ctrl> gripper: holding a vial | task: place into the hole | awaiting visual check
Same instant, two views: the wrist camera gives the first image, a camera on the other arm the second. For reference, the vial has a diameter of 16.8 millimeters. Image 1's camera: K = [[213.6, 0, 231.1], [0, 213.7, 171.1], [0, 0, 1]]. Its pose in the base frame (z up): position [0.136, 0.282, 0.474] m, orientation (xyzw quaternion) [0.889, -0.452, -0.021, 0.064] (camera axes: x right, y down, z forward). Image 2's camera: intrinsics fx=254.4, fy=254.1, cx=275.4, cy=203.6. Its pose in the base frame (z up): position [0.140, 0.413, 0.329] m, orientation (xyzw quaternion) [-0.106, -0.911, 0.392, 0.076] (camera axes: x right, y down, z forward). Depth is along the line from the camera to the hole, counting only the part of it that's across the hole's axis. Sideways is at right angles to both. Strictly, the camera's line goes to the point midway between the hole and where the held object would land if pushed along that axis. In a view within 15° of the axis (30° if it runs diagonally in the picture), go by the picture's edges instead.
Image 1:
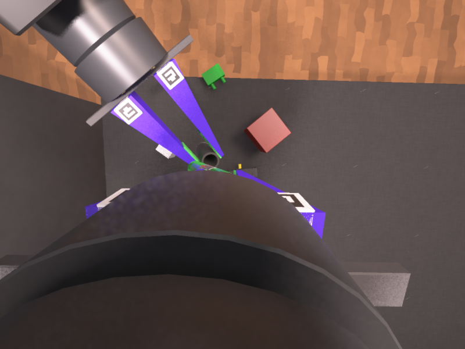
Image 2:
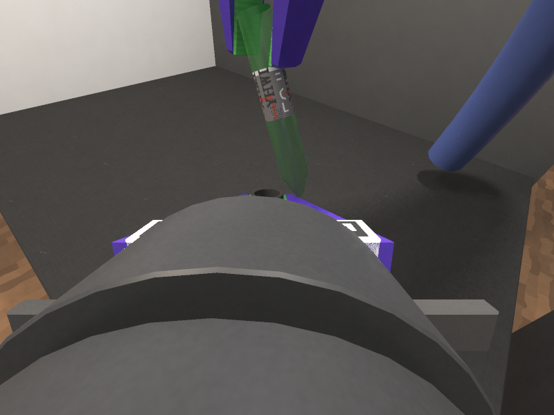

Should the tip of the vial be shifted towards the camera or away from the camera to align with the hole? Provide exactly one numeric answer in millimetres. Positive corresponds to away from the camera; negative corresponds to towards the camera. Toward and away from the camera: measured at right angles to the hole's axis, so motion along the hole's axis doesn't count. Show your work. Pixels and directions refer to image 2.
Image 2: tip at [299, 195], hole at [267, 193]
Image 1: tip at [191, 166], hole at [210, 161]
Let g be the gap along the axis, d the offset away from image 2's camera, and s the offset to the right in image 2
s ≈ 21.4 mm
In image 2 it looks -1.8 mm out along the axis: 0.94 g + 0.34 d - 0.02 s = -1.8
In image 1 it looks -6.3 mm out along the axis: 0.37 g + 0.92 d + 0.12 s = -6.3
Solving: g = 2.4 mm, d = -10.6 mm
So: 10.6
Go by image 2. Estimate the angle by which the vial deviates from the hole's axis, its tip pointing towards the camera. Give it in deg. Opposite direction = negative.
-4
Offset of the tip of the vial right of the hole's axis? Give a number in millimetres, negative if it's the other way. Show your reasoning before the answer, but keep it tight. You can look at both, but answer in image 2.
Tip at [299, 195], hole at [267, 193]
Gap along the axis ≈ 2.3 mm
Pushed straight in, it lands at [299, 199]
Its miss has a component of 32.4 px right
Scale that way ≈ 1.51 px/mm
Offset = 32.4 / 1.51 = 21.5 mm
So: 21.5
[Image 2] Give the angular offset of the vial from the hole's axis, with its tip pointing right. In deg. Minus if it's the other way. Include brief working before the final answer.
Tip at [299, 195]
50 mm back along its center line: [279, 116]
If it were straight, that would be at [302, 112]
The difference has a component of 22.9 px left
At about 1.79 px/mm, that's 22.9 / 1.79 = 12.8 mm
Its rear end leans asin(12.8 / 50) = 15° that way, so its tip points right
So: 15
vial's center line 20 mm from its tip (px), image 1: [196, 168]
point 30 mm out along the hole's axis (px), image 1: [216, 170]
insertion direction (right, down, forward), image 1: [-0.28, -0.36, 0.89]
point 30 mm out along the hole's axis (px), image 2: [266, 148]
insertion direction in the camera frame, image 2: [0.00, 0.93, 0.38]
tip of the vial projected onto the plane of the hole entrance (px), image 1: [191, 165]
